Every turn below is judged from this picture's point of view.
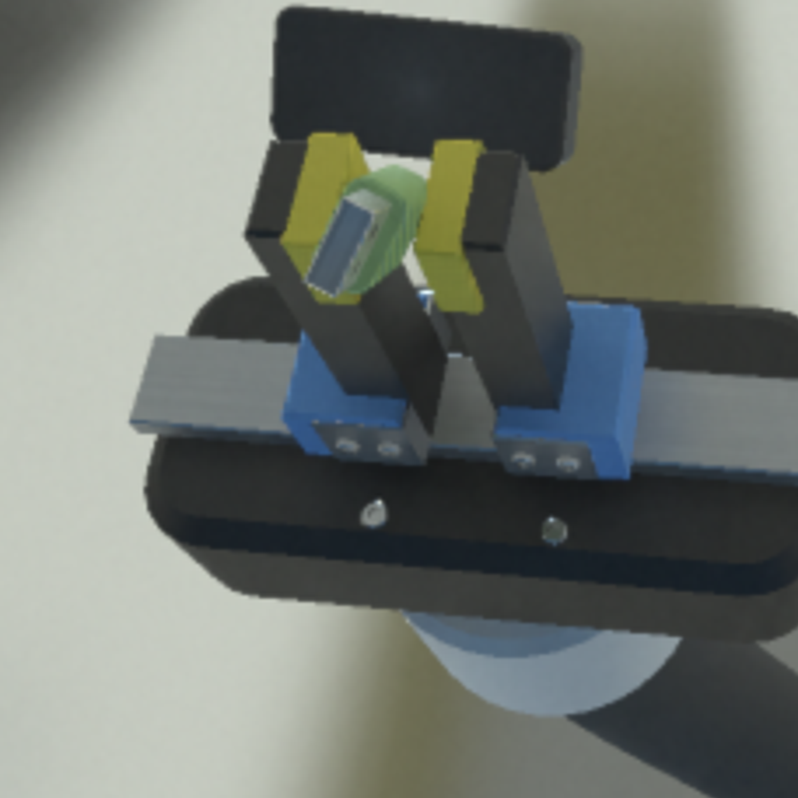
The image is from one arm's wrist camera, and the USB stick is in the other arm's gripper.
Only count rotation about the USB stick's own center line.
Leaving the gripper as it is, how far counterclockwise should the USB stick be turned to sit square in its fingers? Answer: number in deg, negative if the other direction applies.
25.0
